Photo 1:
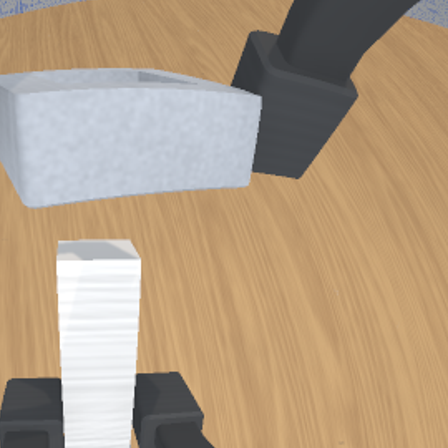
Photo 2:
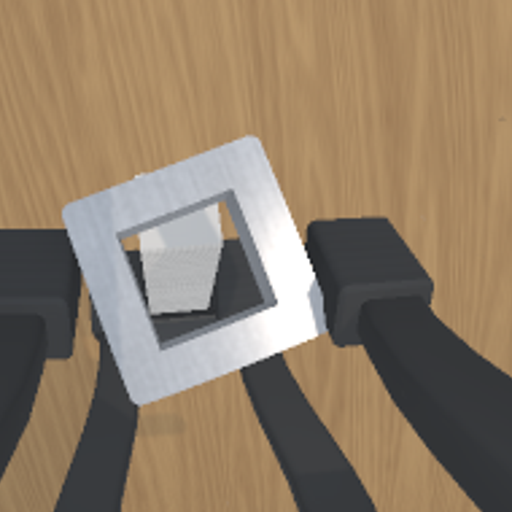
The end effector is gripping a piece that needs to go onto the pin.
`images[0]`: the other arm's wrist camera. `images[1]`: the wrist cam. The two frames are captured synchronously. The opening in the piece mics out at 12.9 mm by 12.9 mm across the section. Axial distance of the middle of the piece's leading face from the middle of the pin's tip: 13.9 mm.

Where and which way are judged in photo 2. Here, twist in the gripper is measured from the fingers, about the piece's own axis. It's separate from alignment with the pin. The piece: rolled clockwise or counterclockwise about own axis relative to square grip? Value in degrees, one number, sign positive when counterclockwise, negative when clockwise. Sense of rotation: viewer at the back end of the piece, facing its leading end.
19.1
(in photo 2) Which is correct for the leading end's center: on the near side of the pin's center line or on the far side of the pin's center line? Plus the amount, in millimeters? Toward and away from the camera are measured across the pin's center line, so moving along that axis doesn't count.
near side, 13 mm
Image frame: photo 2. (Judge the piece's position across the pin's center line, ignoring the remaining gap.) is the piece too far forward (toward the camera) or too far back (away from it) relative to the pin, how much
too far forward, 13 mm
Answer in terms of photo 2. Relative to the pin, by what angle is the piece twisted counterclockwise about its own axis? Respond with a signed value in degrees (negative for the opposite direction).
16.0
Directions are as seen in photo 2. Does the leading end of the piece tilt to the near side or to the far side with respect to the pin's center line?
far side
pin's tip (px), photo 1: [96, 248]
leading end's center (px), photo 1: [107, 159]
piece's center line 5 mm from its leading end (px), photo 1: [107, 114]
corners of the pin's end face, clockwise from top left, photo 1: [58, 240], [129, 239], [141, 259], [56, 261]
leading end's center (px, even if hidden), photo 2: [193, 271]
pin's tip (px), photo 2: [177, 208]
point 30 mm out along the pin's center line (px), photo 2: [179, 99]
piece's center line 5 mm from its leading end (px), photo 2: [195, 270]
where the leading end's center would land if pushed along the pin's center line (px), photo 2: [190, 299]
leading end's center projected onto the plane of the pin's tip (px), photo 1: [107, 278]
